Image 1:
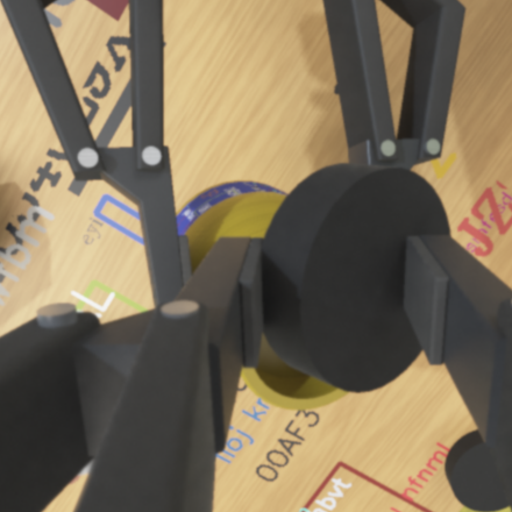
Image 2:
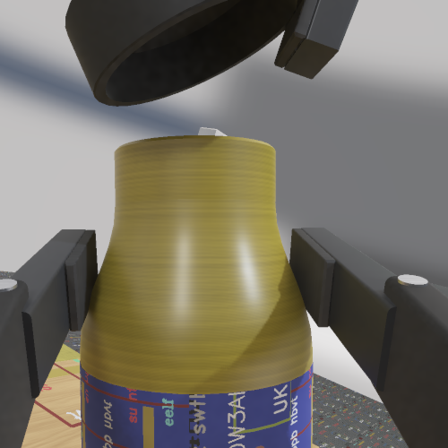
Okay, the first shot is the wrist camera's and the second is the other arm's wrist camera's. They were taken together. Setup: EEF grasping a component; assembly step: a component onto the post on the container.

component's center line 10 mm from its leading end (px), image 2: (180, 6)
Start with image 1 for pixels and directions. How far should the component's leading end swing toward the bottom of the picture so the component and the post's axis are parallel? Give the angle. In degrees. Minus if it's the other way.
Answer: -1
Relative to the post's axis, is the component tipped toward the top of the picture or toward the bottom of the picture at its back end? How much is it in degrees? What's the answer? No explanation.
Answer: up, 1°
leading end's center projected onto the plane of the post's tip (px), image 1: (314, 253)
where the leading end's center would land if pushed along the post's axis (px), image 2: (200, 132)
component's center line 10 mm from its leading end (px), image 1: (373, 280)
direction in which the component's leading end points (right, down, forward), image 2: [0.39, 0.91, 0.09]
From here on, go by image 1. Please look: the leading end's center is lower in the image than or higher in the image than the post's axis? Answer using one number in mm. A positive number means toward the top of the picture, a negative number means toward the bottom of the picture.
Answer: 22.5
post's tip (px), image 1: (314, 339)
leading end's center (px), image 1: (338, 270)
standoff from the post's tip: 15.5 mm
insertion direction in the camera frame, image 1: [-0.35, -0.29, 0.89]
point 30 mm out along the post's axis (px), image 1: (363, 394)
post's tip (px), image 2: (194, 150)
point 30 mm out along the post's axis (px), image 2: (193, 29)
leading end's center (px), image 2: (199, 54)
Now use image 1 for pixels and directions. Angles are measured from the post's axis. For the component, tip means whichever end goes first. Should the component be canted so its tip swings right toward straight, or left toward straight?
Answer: Right
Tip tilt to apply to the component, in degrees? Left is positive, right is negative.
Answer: -23°
